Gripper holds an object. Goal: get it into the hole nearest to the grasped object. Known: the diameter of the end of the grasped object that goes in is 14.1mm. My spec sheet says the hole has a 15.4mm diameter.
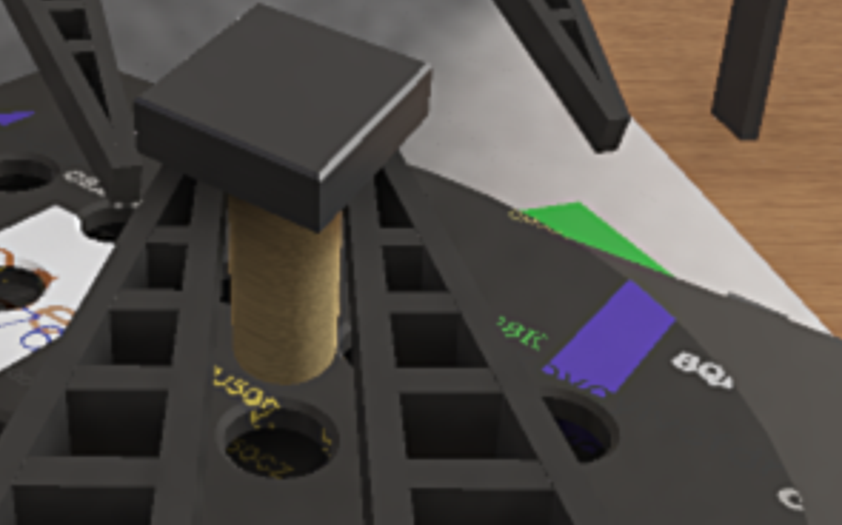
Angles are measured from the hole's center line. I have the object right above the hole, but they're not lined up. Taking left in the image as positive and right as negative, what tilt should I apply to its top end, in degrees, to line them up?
-3°

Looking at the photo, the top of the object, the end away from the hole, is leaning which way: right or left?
left

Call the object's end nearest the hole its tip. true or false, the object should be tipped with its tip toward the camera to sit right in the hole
true

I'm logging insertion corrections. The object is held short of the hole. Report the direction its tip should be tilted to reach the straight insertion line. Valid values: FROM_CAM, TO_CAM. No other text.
TO_CAM
